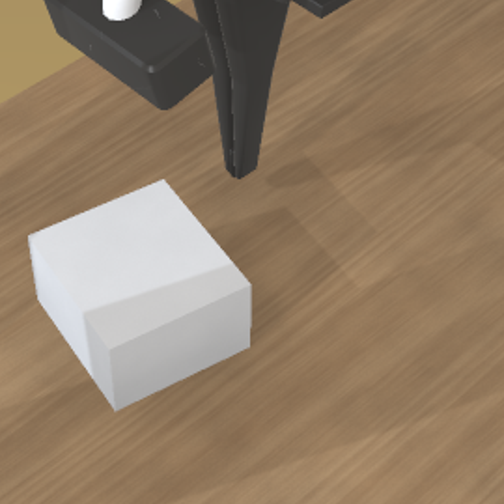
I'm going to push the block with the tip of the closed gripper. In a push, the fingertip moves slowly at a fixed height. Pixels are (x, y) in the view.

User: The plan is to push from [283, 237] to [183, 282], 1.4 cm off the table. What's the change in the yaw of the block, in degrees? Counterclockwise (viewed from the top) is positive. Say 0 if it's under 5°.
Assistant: 0
